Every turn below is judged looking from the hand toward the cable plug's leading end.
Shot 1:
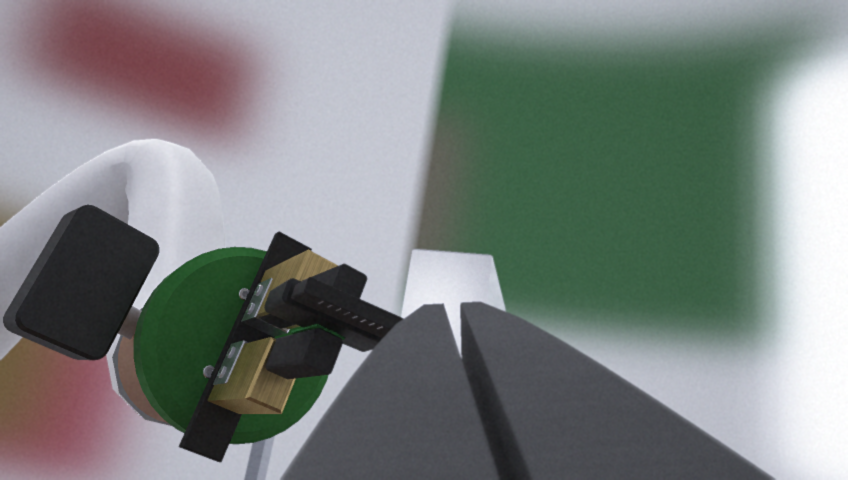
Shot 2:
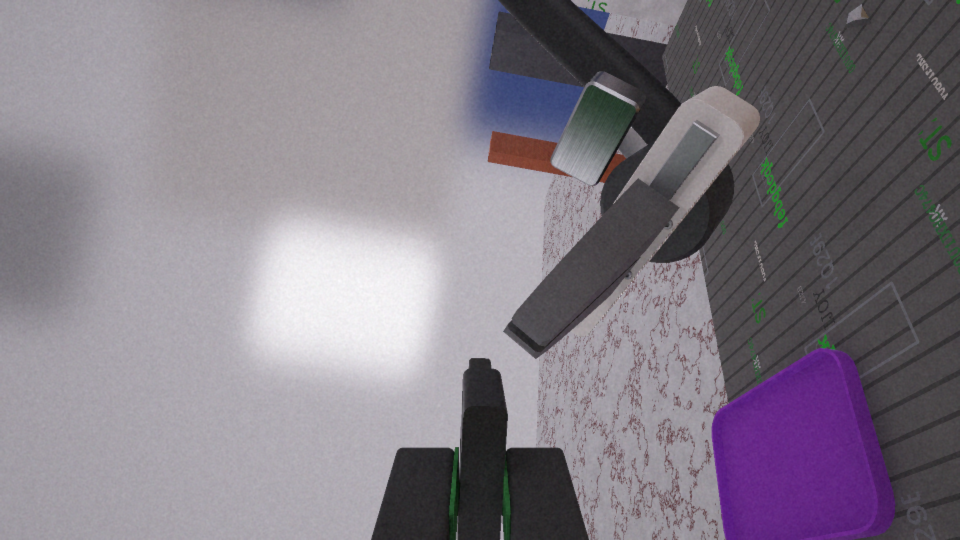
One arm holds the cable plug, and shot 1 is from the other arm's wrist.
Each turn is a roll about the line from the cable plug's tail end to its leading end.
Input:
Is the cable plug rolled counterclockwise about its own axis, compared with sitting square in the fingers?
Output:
No

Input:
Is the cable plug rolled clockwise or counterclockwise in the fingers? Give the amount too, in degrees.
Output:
3° clockwise

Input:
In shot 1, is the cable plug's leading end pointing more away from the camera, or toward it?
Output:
Toward
